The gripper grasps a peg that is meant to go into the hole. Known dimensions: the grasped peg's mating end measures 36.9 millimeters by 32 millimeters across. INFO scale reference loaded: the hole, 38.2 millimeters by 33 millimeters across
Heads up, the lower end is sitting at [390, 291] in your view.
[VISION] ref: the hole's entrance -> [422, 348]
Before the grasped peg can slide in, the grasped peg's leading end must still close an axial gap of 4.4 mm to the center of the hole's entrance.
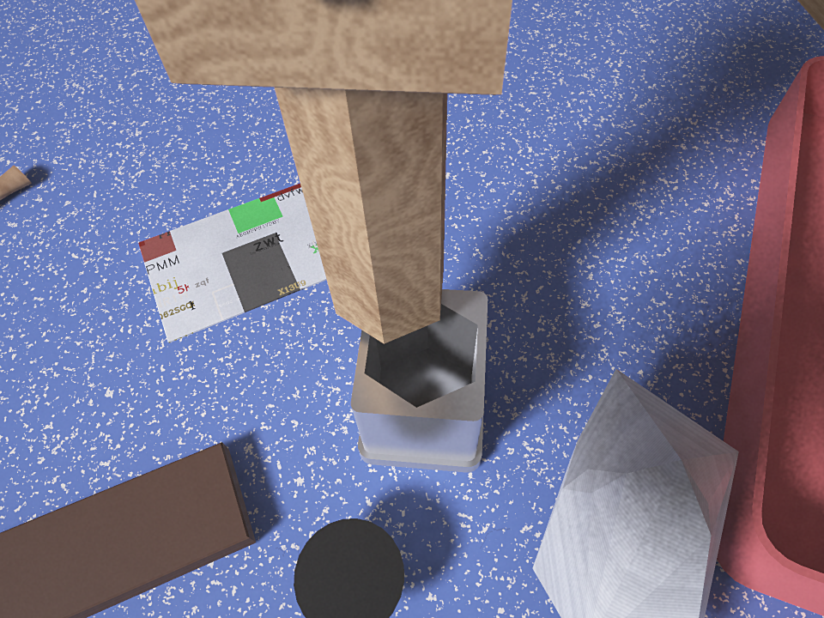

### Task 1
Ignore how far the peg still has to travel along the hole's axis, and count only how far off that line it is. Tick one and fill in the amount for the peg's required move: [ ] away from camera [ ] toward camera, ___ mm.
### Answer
Toward camera, 18.6 mm
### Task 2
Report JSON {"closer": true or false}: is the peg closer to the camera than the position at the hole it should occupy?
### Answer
{"closer": false}
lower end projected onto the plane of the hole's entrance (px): [391, 298]
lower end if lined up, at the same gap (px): [421, 342]
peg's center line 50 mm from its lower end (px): [378, 183]
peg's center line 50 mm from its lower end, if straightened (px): [378, 183]
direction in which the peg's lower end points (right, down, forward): [0.04, 0.51, 0.86]
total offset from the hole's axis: 20.4 mm
